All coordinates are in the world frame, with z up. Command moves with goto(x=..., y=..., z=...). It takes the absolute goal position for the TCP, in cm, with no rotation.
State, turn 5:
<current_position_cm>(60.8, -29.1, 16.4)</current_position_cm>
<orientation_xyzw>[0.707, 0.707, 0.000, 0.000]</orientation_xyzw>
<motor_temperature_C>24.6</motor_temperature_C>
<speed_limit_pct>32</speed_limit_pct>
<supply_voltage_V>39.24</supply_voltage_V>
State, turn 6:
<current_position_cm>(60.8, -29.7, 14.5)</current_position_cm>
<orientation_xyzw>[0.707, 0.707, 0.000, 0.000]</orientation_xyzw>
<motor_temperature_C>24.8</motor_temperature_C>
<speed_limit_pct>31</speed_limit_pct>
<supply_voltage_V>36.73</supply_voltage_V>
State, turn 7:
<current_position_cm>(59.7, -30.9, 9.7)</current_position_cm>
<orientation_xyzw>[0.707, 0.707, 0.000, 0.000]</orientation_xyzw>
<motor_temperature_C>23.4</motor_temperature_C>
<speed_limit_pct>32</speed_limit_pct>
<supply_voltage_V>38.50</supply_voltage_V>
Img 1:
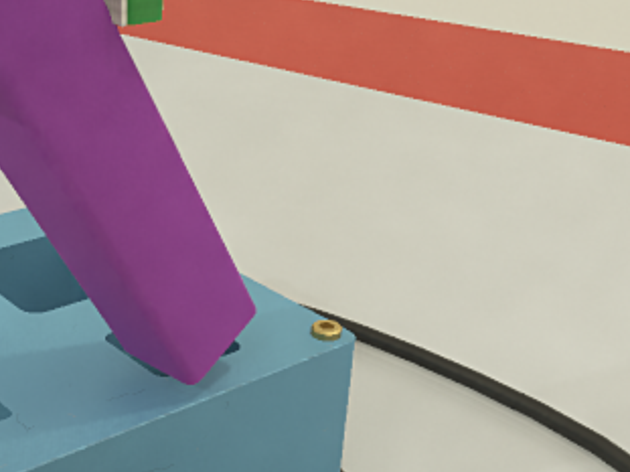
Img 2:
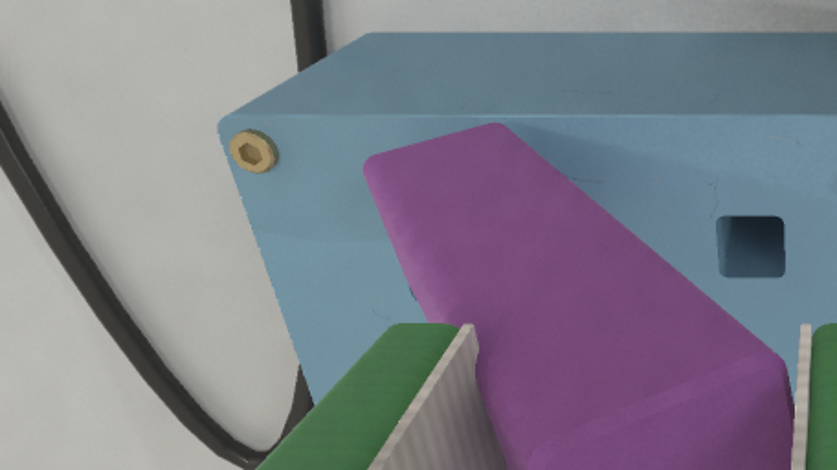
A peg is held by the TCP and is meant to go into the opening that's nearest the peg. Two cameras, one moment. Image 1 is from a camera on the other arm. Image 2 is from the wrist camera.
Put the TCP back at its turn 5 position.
goto(x=60.8, y=-29.1, z=16.4)
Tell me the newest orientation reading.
[0.707, 0.707, 0.000, 0.000]
